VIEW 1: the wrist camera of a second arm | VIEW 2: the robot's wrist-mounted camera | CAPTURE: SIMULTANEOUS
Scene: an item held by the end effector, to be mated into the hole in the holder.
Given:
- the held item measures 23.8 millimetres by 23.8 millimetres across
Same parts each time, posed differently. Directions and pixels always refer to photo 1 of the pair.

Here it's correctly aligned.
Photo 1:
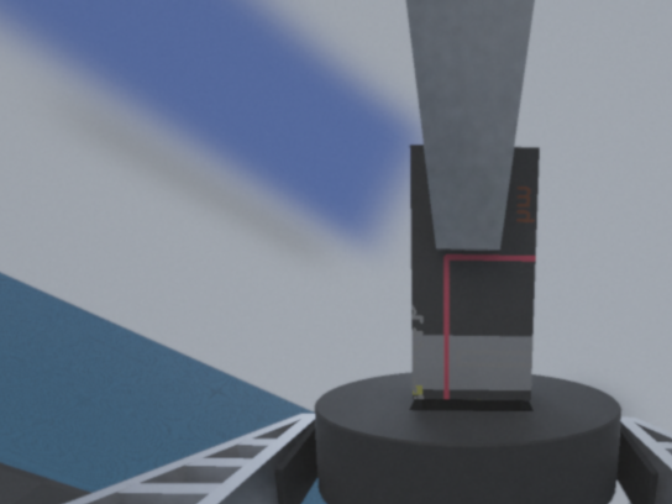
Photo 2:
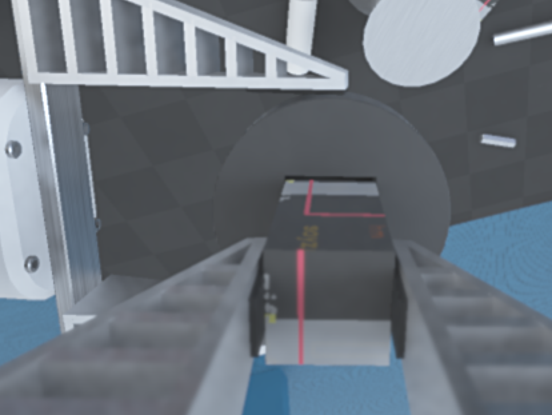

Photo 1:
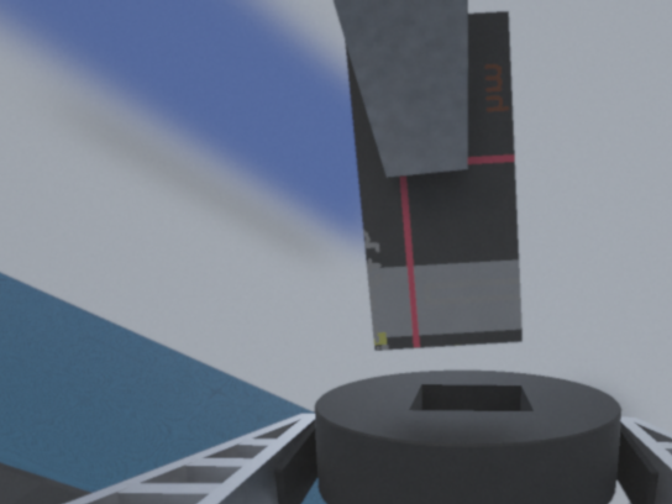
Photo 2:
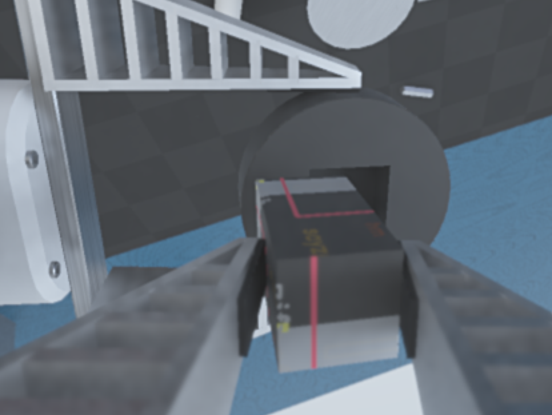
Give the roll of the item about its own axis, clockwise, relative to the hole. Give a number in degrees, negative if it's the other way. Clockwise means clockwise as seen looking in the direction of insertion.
0
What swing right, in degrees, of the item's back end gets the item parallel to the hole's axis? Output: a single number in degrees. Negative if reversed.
4
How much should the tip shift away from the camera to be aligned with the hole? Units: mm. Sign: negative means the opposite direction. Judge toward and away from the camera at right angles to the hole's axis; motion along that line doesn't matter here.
17.1
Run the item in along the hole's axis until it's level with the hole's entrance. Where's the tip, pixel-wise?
(451, 417)

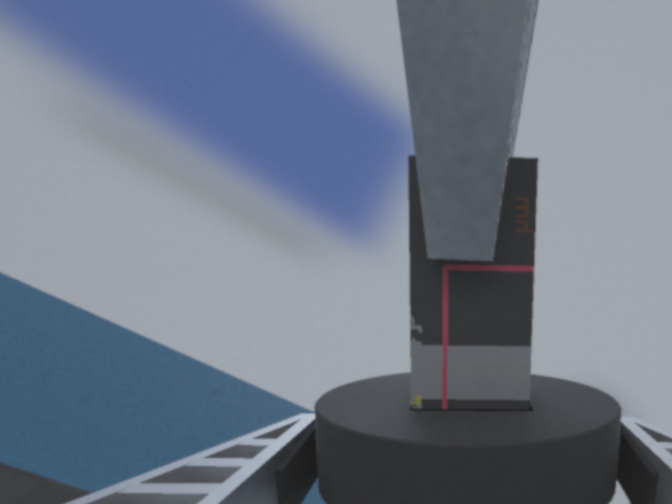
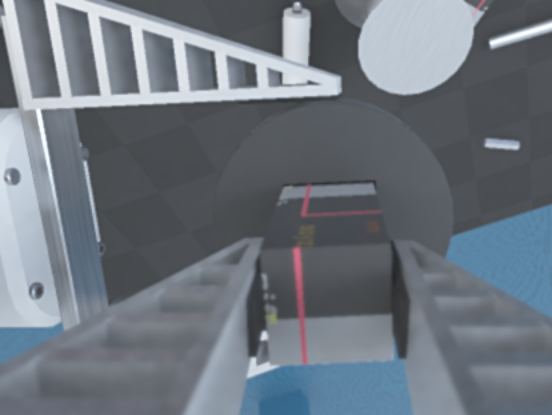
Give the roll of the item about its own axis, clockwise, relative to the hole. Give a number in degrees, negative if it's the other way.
0
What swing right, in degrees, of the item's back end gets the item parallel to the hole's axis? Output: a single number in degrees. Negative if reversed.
0
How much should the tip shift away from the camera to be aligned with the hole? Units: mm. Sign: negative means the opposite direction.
0.2
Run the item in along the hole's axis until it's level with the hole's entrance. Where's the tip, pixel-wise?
(470, 396)
